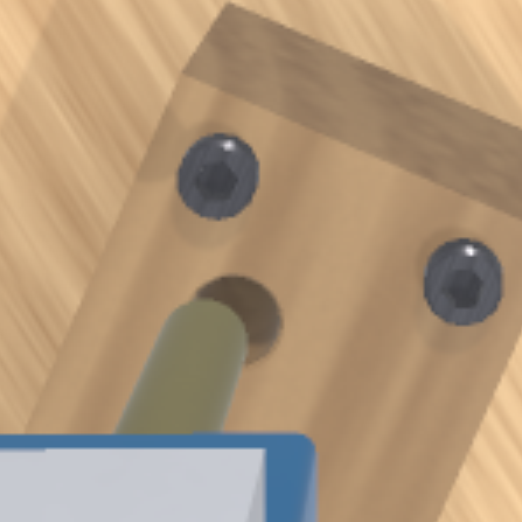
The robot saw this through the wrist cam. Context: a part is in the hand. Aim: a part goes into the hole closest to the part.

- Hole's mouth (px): (232, 323)
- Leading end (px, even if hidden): (205, 338)
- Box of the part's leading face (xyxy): [172, 305, 238, 372]
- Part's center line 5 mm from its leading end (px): (190, 378)
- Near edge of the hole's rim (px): (247, 280)
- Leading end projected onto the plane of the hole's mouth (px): (236, 253)
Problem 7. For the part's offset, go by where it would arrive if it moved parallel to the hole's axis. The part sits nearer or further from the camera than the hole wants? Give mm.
Nearer, 5.0 mm.
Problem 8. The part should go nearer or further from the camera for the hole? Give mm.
Further, 5.0 mm.
